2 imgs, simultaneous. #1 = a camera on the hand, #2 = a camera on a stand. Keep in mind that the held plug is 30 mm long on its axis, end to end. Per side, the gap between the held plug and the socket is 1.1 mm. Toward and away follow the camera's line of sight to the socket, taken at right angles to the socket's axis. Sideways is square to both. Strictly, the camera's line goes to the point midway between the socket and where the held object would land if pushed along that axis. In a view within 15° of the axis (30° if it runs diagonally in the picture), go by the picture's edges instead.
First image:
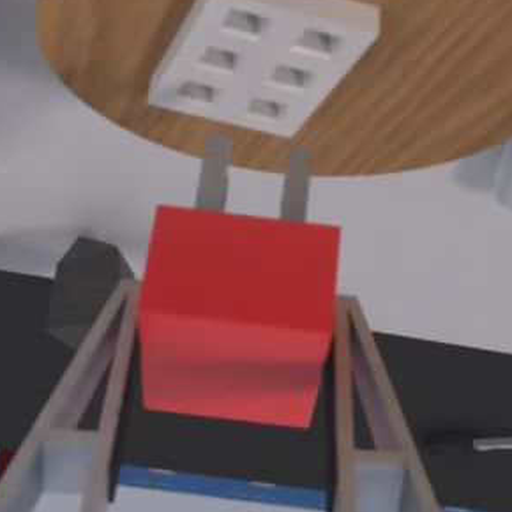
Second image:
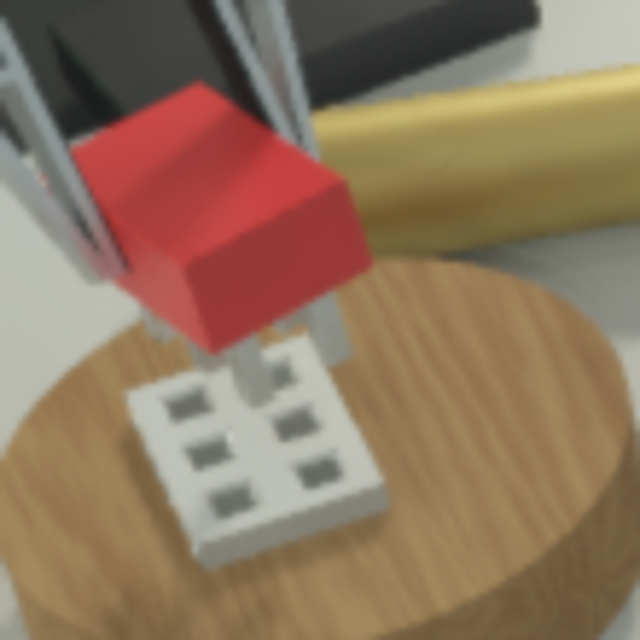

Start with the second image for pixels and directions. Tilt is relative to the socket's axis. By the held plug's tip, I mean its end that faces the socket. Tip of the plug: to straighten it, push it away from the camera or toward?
Away

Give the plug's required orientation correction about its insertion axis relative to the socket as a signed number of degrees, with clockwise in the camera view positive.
17°

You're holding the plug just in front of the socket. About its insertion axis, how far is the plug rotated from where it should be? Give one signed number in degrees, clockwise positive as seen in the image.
-17°

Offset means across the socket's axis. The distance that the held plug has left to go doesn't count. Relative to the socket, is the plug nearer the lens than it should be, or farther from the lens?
Nearer

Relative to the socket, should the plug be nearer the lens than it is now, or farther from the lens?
Farther

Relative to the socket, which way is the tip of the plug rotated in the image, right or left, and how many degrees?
Right, 3 degrees

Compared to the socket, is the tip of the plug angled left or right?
Right.

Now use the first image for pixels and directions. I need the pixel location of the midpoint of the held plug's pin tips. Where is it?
[255, 184]

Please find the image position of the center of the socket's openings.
[256, 70]

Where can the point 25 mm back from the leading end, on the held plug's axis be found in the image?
[234, 343]

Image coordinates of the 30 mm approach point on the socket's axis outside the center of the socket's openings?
[237, 249]

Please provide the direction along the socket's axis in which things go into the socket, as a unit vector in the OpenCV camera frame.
[0.06, -0.80, 0.59]

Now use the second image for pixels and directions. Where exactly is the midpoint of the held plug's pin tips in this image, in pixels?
[250, 344]

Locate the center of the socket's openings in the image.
[252, 437]

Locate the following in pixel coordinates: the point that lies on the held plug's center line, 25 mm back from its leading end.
[200, 198]

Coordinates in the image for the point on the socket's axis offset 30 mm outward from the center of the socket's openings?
[205, 270]

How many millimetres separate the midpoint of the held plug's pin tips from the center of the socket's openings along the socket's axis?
17.9 mm

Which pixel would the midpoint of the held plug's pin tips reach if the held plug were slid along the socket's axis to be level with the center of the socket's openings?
[278, 442]

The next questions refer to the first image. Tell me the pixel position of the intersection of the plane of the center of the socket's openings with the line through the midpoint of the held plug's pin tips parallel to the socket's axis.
[266, 83]
